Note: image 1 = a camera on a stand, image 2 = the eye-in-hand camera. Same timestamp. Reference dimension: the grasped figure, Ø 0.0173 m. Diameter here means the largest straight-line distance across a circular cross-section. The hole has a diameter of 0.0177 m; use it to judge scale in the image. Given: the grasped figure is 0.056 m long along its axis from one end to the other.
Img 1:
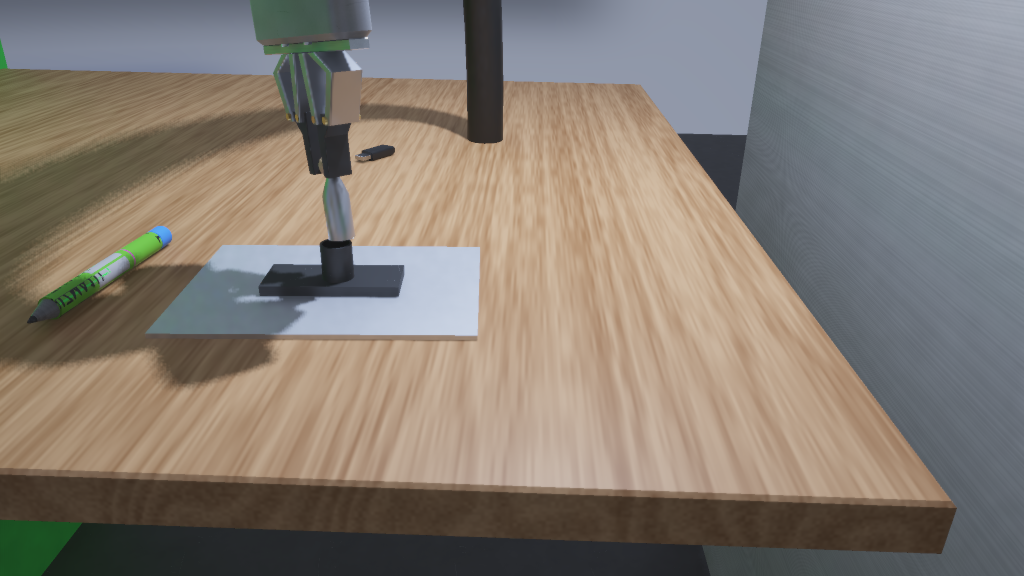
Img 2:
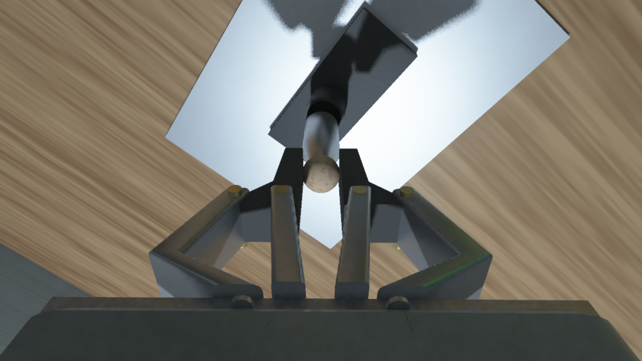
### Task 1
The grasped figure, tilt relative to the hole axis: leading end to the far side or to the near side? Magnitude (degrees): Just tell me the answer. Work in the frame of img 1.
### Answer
near side, 7 degrees

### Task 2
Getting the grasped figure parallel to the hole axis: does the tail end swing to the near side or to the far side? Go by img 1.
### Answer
near side

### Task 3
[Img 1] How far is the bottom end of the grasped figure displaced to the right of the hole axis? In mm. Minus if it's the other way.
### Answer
4.3

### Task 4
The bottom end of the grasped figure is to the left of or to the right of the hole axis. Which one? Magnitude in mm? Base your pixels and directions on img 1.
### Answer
right, 4.3 mm

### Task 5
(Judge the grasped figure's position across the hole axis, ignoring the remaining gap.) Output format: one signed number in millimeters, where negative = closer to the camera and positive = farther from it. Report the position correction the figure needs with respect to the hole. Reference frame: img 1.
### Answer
-1.1

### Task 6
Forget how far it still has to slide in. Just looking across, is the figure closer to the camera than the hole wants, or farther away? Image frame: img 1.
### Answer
farther away
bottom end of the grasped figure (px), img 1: (342, 238)
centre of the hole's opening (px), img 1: (335, 243)
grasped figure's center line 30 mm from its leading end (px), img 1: (335, 193)
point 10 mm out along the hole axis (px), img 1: (334, 229)
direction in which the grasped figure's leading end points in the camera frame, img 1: [0.07, 0.94, 0.32]
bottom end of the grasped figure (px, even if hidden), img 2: (321, 126)
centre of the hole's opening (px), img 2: (323, 116)
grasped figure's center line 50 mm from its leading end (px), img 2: (321, 176)
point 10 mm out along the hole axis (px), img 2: (321, 124)
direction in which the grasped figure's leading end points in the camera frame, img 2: [0.00, -0.52, 0.85]
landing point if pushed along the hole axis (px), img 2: (322, 124)
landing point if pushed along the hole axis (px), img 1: (342, 242)
